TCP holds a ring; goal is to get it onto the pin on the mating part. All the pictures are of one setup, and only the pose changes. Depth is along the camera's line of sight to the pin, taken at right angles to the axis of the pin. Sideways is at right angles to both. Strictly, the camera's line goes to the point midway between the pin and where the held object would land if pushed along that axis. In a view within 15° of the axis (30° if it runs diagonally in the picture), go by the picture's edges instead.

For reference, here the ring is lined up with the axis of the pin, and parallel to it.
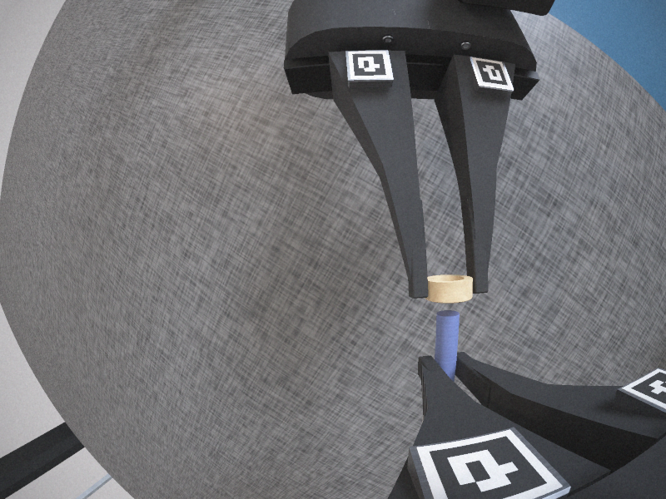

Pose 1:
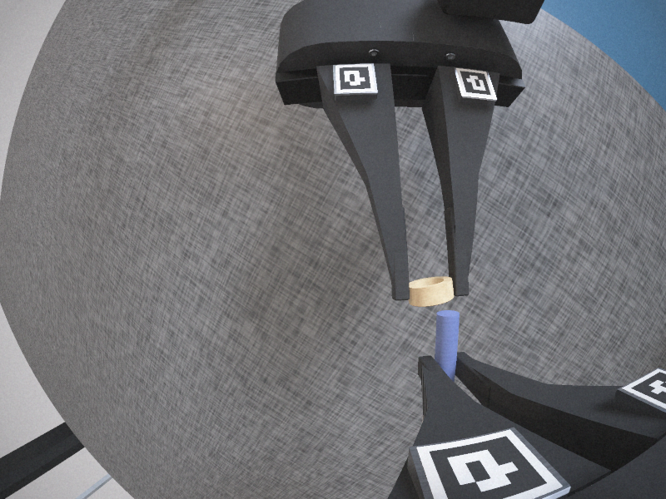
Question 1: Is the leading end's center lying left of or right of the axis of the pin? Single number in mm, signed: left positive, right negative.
+6.8
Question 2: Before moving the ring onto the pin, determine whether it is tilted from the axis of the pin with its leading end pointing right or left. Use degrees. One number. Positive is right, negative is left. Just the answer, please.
+7
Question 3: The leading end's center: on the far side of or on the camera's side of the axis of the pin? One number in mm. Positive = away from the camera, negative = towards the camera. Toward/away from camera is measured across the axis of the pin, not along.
+5.3
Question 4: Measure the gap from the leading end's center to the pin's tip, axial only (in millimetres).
4.2

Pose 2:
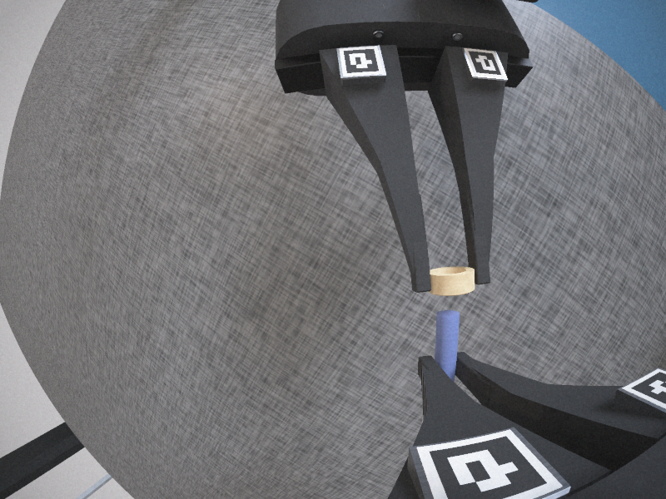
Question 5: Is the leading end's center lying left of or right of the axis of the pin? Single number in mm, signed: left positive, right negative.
-1.1
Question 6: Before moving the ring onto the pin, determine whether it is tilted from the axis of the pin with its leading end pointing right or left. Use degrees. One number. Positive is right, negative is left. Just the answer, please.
+2
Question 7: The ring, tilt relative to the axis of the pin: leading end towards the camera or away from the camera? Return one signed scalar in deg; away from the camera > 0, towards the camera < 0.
+3
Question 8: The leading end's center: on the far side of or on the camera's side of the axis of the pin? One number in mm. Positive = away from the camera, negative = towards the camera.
+2.0
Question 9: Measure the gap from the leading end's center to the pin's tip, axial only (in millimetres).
8.9

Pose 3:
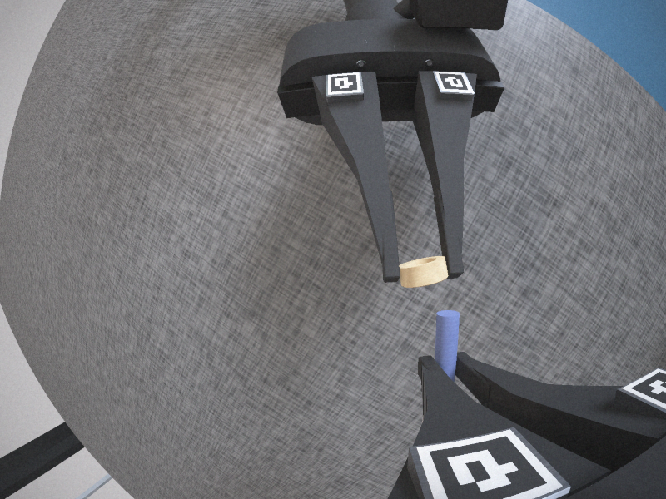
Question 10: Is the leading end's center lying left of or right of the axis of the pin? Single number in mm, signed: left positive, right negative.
+9.3
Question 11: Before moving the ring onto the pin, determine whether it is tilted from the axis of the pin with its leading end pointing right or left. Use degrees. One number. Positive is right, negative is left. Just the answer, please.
+10
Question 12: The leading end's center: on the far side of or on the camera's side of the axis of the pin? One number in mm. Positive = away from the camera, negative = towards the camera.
+0.7
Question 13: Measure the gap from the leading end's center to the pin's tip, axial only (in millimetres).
12.9

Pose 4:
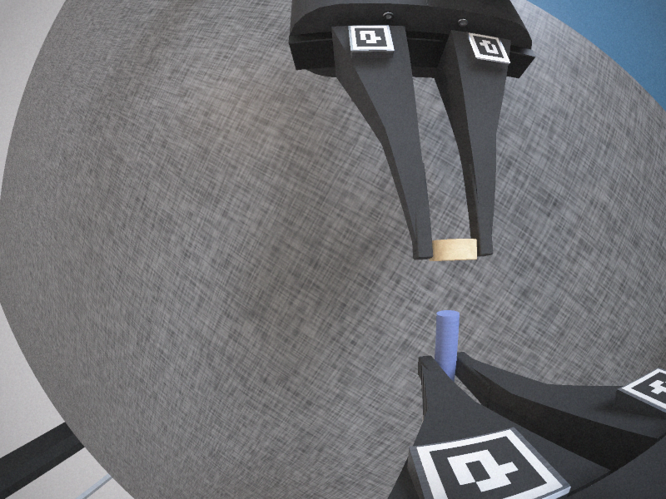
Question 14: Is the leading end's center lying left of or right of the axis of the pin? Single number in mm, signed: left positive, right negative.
-1.8
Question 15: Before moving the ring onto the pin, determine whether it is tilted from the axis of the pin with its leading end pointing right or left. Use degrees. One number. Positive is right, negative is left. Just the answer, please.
+1
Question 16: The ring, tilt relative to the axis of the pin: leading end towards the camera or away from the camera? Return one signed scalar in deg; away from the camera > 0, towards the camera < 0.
-5
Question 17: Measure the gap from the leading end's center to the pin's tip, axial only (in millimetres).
20.5

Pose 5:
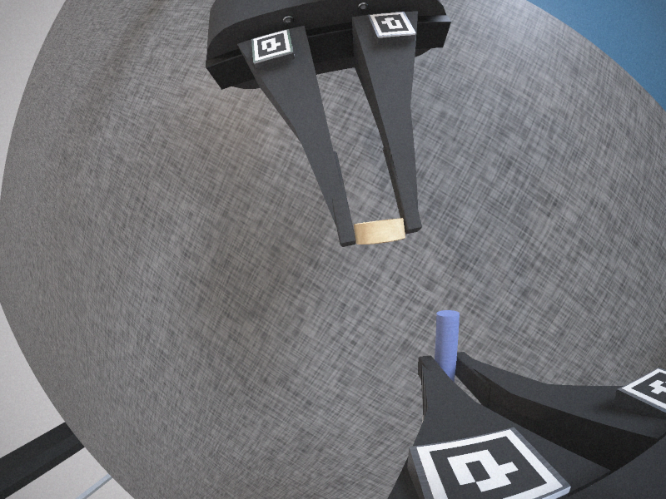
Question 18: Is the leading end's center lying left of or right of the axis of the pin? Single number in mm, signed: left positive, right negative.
+25.6
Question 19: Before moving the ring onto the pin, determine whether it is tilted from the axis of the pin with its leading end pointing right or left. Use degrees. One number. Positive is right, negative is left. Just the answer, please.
+4
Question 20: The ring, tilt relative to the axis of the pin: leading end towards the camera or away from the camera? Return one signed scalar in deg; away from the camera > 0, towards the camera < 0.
+4
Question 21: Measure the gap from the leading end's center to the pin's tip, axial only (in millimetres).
28.9
